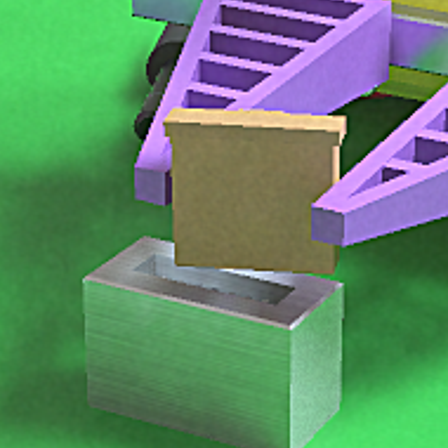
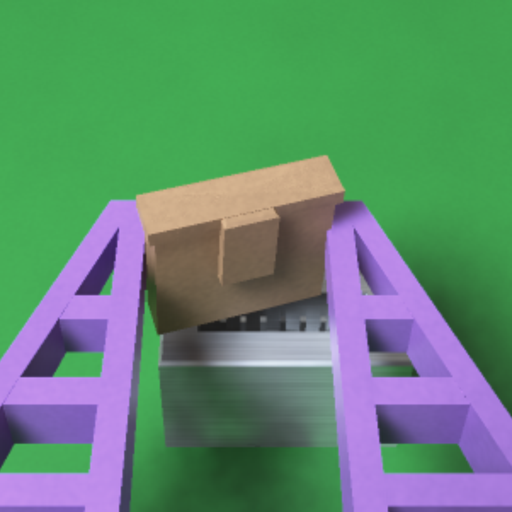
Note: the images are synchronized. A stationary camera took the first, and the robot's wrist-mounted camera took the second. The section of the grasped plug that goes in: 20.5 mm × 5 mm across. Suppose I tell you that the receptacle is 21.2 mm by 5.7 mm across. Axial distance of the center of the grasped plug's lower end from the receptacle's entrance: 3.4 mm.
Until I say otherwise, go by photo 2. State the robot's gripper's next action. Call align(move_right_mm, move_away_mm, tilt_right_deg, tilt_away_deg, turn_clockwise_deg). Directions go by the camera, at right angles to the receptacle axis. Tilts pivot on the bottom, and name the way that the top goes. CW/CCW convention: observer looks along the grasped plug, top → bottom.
align(6.1, 0.8, -2, 2, 18)
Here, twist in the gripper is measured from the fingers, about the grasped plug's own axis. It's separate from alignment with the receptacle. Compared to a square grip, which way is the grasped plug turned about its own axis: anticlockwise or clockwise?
Anticlockwise
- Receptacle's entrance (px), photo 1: [214, 278]
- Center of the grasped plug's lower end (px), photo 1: [257, 263]
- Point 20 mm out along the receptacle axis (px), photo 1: [213, 136]
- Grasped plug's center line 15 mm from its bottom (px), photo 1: [255, 154]
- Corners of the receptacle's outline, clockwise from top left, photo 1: [131, 270], [154, 253], [296, 287], [276, 305]
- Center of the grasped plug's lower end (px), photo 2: [234, 299]
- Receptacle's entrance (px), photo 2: [283, 311]
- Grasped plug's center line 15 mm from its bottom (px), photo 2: [239, 220]
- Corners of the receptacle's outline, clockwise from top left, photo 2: [198, 292], [367, 292], [371, 331], [197, 331]
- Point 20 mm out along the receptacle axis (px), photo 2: [289, 204]
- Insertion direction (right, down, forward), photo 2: [0.00, 0.74, 0.67]
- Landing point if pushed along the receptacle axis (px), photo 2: [234, 315]
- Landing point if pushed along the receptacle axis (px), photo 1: [257, 287]
